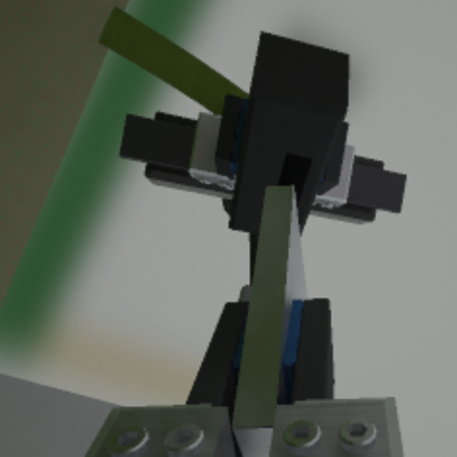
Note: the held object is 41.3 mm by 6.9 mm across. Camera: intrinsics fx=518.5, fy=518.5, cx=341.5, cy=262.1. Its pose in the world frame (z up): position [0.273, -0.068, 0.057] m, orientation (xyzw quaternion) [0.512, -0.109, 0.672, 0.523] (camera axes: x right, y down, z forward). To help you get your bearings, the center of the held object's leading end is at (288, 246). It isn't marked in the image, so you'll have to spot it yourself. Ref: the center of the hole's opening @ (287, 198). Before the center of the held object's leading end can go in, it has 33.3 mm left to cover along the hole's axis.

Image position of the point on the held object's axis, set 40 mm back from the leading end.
(279, 368)
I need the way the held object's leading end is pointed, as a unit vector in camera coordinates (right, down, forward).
[-0.02, -0.70, 0.72]
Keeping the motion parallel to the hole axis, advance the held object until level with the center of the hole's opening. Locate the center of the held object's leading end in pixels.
(298, 157)
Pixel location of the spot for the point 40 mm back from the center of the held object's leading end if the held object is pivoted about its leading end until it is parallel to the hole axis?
(274, 386)
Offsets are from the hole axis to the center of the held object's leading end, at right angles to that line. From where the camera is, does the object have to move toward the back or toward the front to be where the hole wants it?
back
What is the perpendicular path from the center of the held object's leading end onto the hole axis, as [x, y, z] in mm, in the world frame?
[0.8, -19.1, 7.5]
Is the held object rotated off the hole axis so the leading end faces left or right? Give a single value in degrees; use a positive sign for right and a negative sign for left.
-1
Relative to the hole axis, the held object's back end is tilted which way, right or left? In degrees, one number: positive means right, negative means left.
1
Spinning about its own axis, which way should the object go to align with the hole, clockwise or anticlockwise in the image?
It should go clockwise.
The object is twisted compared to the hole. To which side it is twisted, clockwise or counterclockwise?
Counterclockwise
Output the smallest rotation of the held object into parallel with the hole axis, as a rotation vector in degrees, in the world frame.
[1, 6, 13]
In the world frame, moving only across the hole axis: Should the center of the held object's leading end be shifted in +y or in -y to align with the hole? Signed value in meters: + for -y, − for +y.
0.0191
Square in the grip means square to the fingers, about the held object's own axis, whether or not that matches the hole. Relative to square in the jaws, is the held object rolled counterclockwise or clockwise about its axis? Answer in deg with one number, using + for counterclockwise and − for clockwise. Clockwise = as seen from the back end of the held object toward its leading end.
0
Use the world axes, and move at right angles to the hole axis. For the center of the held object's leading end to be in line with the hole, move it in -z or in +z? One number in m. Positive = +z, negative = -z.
0.0075
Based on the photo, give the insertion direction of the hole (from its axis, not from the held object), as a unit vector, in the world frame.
[1.00, 0.02, -0.06]
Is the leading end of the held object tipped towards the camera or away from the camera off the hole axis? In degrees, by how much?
away, 14°
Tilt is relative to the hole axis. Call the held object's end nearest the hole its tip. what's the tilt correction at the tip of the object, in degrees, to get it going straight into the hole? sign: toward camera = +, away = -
+14°
